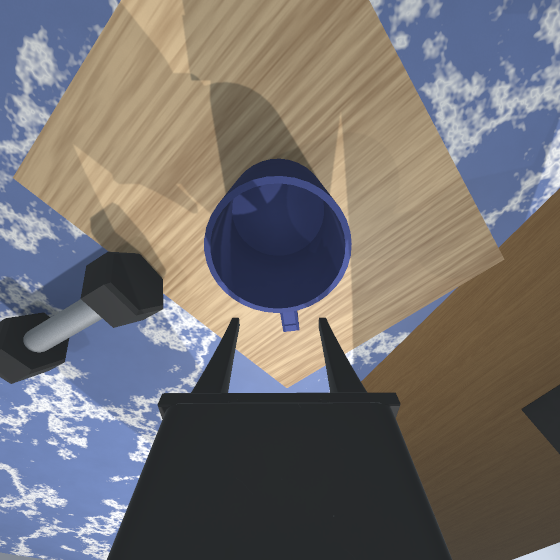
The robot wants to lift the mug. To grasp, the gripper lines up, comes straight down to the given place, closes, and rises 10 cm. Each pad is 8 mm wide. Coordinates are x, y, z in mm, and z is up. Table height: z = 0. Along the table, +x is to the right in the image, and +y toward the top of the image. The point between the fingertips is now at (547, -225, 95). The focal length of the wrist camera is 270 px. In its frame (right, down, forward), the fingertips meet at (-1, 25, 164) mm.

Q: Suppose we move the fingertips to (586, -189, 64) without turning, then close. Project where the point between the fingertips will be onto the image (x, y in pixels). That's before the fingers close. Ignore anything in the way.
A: (339, 247)

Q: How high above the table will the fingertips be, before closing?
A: 64 mm

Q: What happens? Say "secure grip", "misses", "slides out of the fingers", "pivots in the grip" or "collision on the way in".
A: secure grip
